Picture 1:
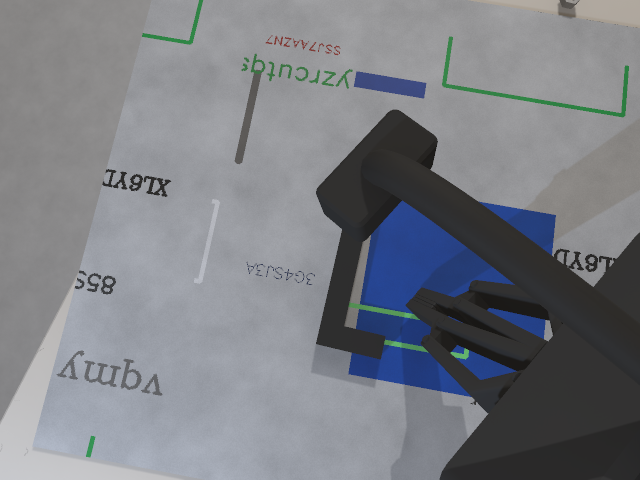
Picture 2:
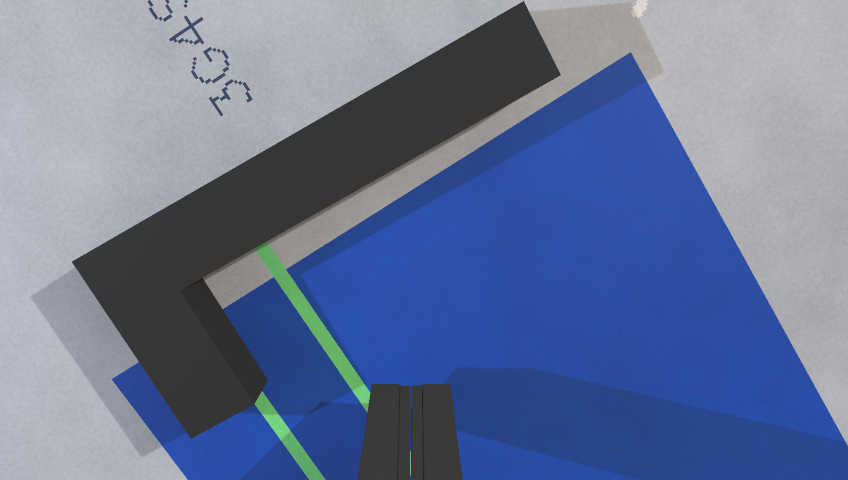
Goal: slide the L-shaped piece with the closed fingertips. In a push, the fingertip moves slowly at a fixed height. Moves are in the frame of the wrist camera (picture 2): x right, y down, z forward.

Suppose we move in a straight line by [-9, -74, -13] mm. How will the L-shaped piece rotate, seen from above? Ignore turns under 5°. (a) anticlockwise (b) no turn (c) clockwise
a

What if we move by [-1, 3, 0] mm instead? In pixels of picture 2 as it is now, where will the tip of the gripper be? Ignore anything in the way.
[406, 421]
